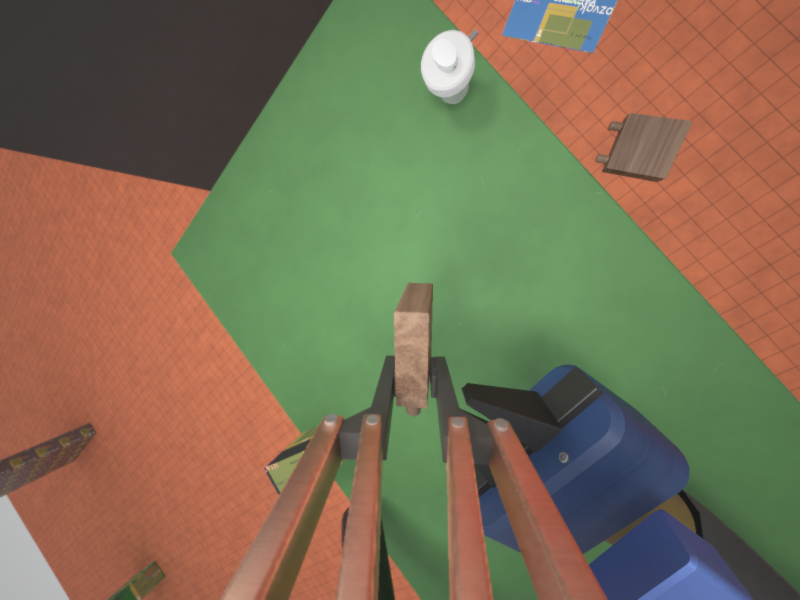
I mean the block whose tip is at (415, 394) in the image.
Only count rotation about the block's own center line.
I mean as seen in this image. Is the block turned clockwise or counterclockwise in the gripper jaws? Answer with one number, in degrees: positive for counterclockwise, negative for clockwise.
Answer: -5
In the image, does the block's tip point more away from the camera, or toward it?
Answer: Away
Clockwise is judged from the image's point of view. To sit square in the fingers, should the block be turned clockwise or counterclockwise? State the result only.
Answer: Counterclockwise
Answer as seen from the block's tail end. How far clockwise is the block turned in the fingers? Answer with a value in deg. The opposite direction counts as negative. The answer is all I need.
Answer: 5
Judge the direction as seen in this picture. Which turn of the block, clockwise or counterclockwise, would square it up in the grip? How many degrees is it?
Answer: 5° counterclockwise
